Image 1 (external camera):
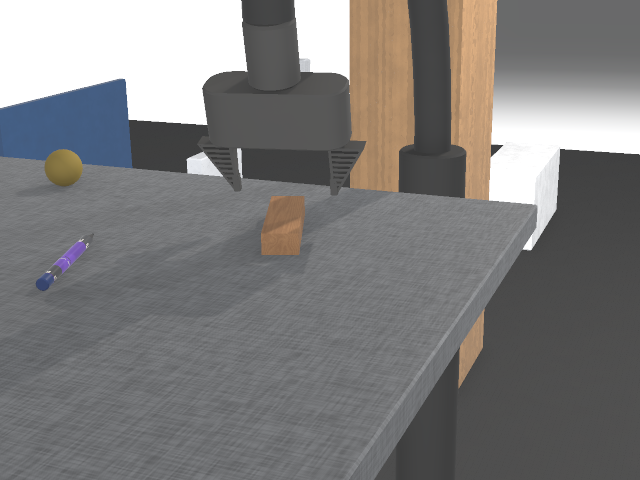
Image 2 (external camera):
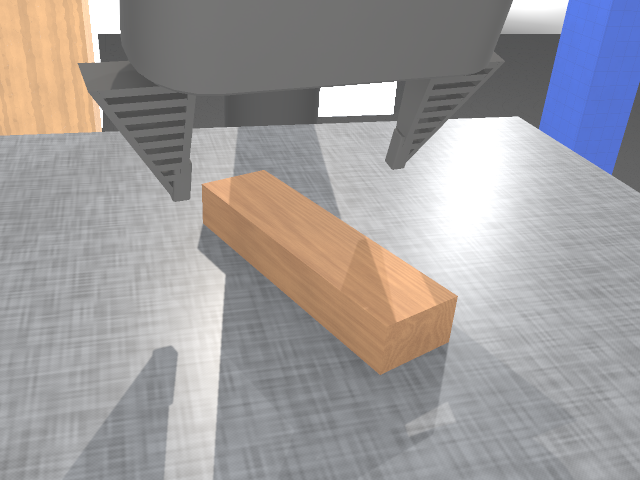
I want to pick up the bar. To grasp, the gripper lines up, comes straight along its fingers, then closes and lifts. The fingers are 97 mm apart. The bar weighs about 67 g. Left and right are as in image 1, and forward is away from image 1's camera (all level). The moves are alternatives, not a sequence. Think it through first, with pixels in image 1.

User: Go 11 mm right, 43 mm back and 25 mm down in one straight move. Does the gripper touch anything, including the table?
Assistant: Path of the gripper's tip: (285, 191) to (296, 226)
Height above the table: 41 mm to 16 mm
Nothing is in the way.
Answer: No.

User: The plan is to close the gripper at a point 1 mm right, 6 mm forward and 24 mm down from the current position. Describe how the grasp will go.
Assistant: Open fingertips: (244, 210) and (332, 214)
Their height above the table: 17 mm
Way in: clear.
The fingers overlap it by 6 mm from their tips.
Width at the pads: 37 mm
Once gripped, the pads press on it about 10° from head-on.
Weight: about 67 g
Center of mass: (284, 223)
The pads can hold that.
Answer: It's held firmly, and lifts cleanly.
